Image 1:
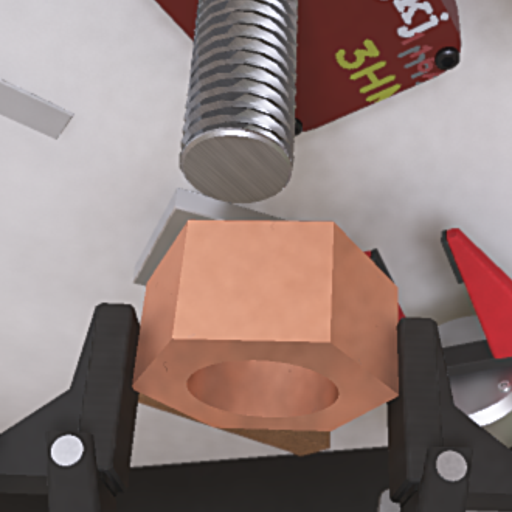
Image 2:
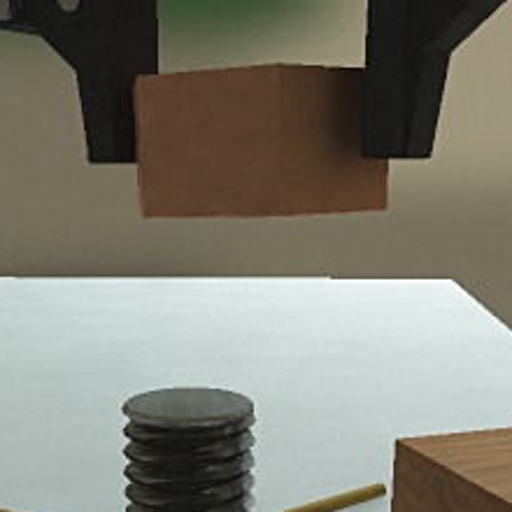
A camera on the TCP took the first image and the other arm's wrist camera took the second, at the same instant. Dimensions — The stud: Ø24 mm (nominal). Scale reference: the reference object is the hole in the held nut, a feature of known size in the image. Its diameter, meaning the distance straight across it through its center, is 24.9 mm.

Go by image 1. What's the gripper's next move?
Move the held nut 7.8 mm to the left and 9.5 mm away from the viewer. Then slide it straight on.

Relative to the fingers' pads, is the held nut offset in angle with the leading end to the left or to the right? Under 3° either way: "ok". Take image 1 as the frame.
ok

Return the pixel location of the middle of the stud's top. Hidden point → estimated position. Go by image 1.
[236, 171]

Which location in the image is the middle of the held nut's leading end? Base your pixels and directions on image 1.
[270, 283]

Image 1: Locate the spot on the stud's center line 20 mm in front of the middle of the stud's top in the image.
[230, 253]

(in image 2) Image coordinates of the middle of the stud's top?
[188, 401]

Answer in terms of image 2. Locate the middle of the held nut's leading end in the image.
[255, 212]

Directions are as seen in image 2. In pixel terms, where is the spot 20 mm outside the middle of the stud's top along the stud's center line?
[186, 286]

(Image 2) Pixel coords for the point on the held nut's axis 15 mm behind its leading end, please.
[254, 117]

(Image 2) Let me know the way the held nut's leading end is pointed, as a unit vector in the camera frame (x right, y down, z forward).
[0.03, 0.95, 0.30]

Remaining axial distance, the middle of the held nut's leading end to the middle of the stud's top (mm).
31.6 mm

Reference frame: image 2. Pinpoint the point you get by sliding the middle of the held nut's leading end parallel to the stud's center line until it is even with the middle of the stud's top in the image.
[253, 395]

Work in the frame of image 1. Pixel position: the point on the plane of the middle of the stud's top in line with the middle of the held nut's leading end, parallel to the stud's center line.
[276, 143]

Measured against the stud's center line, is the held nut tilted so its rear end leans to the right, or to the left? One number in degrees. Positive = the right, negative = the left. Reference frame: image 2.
-1
